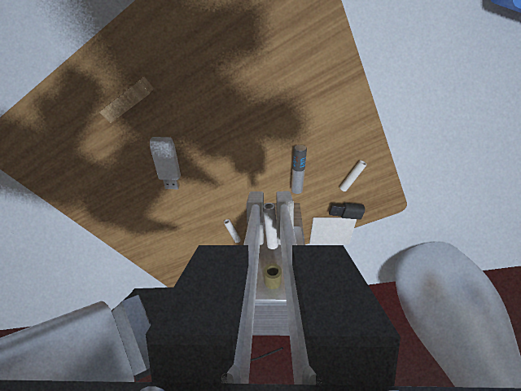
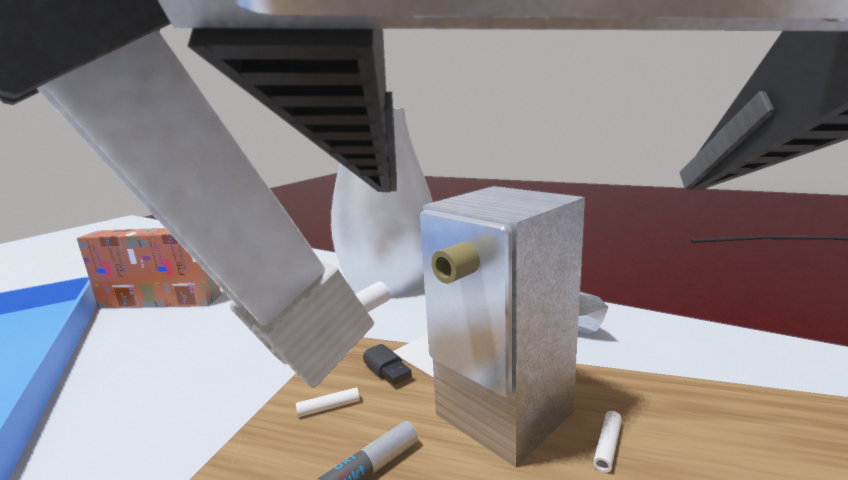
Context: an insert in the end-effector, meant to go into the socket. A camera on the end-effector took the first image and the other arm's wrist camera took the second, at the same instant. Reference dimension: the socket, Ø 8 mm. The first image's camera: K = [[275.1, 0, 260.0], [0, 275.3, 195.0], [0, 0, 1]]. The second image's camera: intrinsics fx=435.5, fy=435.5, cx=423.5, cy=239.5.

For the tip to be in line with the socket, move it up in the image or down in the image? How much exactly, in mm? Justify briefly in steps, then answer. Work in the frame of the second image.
Tip at [382, 291], socket at [443, 267]
Gap along the axis ≈ 27.3 mm
Pushed straight in, it lands at [443, 267]
Its miss has a component of 0.4 px up in the image
Scale that way ≈ 2.81 px/mm
Offset = 0.4 / 2.81 = 0.1 mm
Final answer: Down, 0.1 mm

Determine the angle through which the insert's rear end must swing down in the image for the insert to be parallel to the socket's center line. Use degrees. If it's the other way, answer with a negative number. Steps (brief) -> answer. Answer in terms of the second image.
Tip at [382, 291]
10 mm back along its center line: [358, 305]
If it were straight, that would be at [356, 302]
The difference has a component of 3.3 px down in the image
At about 3.32 px/mm, that's 3.3 / 3.32 = 1.0 mm
Its rear end leans asin(1.0 / 10) = 6° that way, so its tip points up in the image
Final answer: -6
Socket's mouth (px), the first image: [272, 270]
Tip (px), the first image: [272, 245]
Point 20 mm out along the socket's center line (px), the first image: [272, 252]
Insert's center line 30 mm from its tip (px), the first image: [268, 207]
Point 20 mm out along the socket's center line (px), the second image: [400, 284]
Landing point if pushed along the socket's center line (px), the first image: [272, 271]
